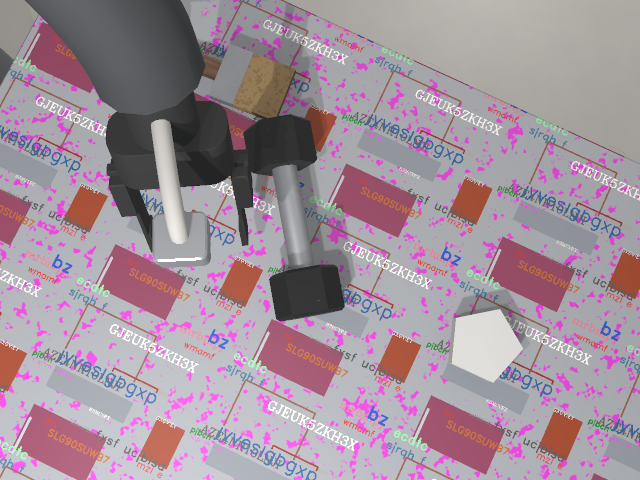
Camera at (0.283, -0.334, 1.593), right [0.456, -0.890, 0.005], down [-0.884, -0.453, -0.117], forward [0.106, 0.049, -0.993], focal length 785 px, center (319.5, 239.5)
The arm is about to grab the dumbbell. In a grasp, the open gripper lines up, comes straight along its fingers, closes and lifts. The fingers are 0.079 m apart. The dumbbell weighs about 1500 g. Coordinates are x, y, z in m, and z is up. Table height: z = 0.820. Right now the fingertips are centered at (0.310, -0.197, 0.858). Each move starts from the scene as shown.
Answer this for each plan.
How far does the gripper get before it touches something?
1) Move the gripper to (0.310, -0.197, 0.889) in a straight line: All the way
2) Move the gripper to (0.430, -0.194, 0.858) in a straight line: About 0.050 m
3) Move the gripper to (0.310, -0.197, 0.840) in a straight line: All the way
